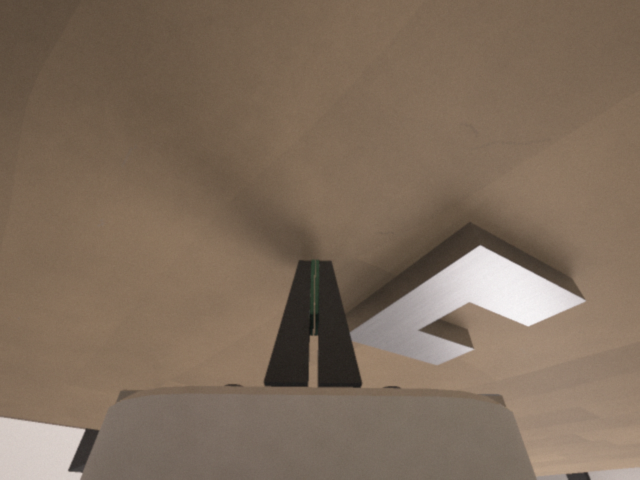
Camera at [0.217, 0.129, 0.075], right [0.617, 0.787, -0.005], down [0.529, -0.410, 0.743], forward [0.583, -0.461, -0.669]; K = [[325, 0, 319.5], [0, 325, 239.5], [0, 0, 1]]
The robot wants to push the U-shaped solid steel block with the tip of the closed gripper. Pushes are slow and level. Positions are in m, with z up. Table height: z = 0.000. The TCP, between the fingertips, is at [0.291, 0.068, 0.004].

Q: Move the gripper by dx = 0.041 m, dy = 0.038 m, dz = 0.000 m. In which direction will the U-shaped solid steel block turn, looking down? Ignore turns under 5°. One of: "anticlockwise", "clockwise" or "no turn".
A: clockwise

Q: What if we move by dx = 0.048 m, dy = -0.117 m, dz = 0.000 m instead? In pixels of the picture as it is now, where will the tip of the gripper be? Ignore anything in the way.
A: [216, 378]

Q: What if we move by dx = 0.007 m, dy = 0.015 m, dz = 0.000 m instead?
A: [359, 265]

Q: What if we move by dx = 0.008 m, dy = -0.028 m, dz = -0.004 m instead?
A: [276, 297]

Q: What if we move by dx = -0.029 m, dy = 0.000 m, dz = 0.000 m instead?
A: [257, 228]
